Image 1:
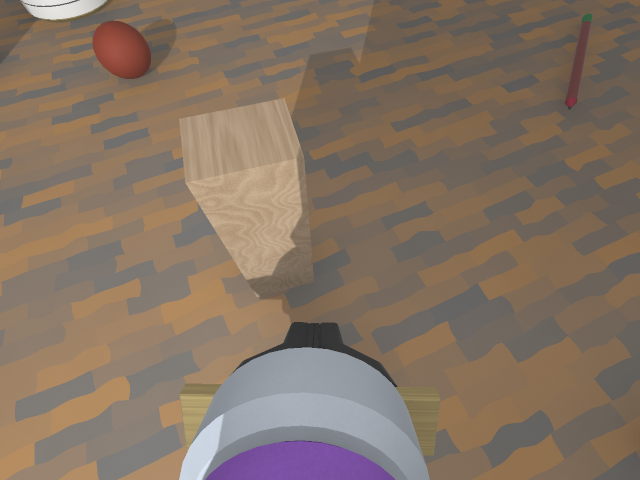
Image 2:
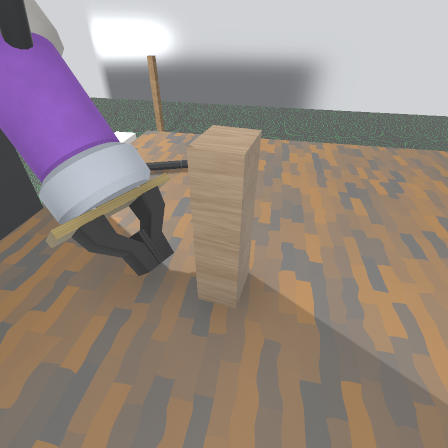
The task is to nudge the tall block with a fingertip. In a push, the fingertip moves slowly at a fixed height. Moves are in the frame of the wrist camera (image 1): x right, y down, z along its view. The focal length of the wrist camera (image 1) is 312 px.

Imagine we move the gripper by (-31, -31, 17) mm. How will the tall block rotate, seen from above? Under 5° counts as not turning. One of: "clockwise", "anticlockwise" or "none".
clockwise

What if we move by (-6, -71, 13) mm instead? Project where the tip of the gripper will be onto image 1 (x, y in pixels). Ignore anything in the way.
(303, 202)

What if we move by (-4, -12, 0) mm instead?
(306, 316)

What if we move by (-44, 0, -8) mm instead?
(221, 346)

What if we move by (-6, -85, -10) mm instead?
(300, 167)

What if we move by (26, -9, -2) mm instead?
(367, 323)

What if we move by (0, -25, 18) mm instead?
(315, 286)
